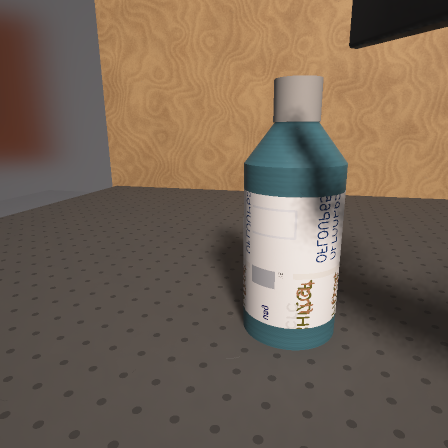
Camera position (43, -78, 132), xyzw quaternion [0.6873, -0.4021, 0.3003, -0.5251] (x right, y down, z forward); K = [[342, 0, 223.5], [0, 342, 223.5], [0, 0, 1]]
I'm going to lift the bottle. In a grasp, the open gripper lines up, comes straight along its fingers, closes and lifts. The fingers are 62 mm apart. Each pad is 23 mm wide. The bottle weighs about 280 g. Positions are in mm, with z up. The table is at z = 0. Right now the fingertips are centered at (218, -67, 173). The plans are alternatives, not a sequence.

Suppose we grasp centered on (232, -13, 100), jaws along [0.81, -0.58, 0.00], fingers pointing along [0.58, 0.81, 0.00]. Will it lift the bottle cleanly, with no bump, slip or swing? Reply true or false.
false

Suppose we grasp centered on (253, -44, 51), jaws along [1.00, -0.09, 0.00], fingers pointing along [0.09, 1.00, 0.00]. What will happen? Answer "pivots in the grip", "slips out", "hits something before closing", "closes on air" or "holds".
closes on air
